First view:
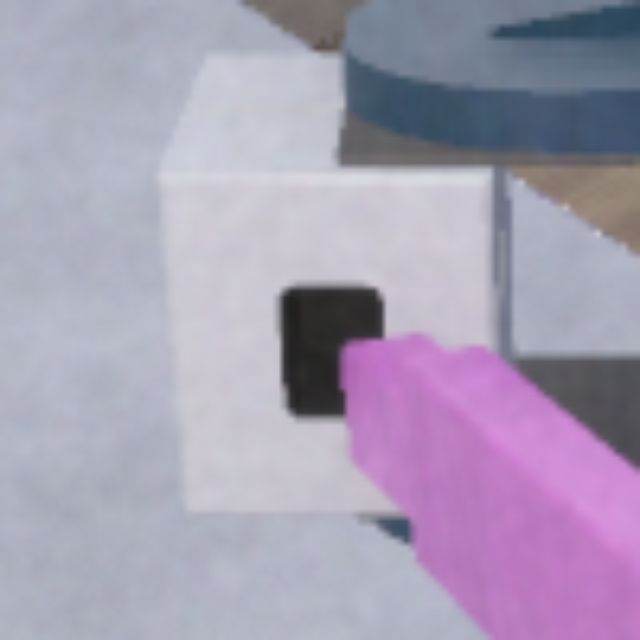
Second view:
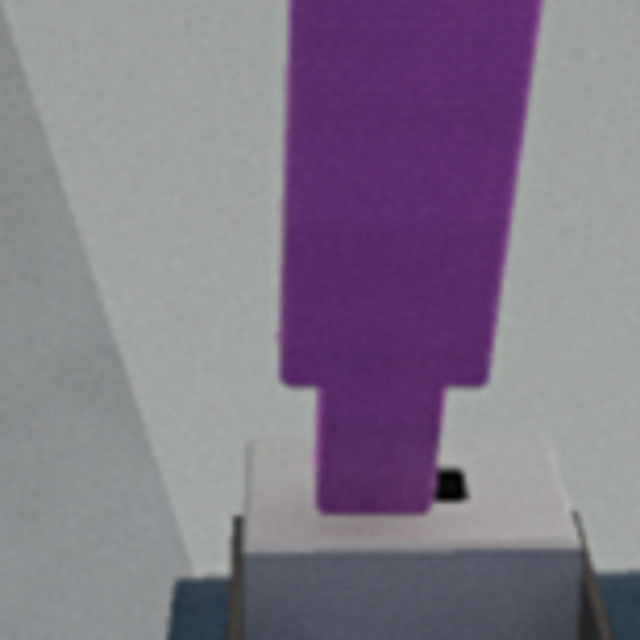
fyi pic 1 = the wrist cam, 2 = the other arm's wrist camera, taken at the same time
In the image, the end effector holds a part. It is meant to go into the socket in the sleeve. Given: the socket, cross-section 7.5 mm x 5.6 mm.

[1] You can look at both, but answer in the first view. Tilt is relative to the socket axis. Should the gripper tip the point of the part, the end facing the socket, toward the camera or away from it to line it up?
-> Toward the camera

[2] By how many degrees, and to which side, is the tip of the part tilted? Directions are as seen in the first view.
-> 22° to the left

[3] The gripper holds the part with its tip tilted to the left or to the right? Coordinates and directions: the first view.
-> The tip is tilted to the left.

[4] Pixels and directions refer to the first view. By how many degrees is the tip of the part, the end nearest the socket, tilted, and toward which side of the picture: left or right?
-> 22° to the left

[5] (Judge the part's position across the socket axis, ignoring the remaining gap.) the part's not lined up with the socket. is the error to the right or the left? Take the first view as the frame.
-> to the right

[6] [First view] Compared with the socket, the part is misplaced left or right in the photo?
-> Right

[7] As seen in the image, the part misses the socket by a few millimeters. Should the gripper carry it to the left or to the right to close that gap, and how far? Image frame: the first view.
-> To the left, 3 mm

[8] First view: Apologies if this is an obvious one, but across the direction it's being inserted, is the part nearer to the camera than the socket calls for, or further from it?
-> further
